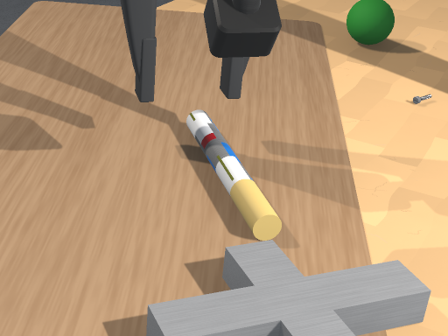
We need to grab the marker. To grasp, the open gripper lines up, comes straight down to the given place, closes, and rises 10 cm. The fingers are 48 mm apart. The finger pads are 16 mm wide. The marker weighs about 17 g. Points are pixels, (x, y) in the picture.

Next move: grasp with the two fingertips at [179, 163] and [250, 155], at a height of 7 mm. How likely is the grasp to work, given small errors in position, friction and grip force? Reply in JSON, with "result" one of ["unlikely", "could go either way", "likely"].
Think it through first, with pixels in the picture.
Way in: clear.
The fingers overlap it by 9 mm from their tips.
Width at the pads: 16 mm
Once gripped, the pads press on it head-on.
Weight: about 17 g
Center of mass: [228, 167], 14 mm horizontally from the middle of where it's gripped
The pads can hold that.
Answer: {"result": "likely"}
